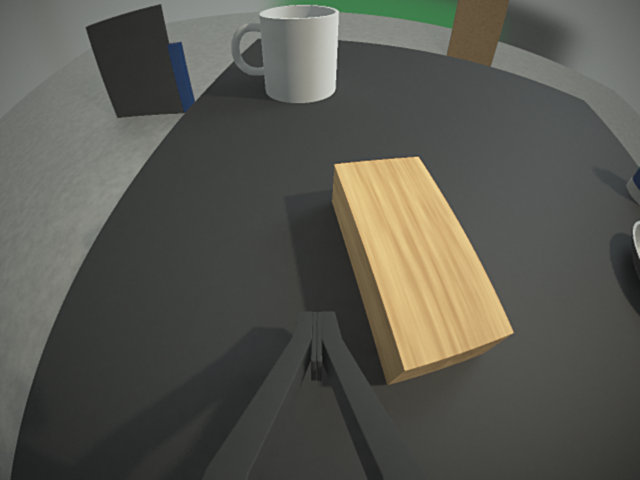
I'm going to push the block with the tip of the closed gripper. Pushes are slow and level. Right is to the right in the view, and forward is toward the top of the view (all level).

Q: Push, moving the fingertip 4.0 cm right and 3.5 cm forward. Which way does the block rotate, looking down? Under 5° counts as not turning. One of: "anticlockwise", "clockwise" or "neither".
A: neither

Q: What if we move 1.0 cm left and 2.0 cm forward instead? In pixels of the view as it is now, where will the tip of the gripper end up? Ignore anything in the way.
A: (297, 285)

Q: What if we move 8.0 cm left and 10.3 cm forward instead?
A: (204, 177)

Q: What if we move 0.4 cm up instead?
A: (317, 318)
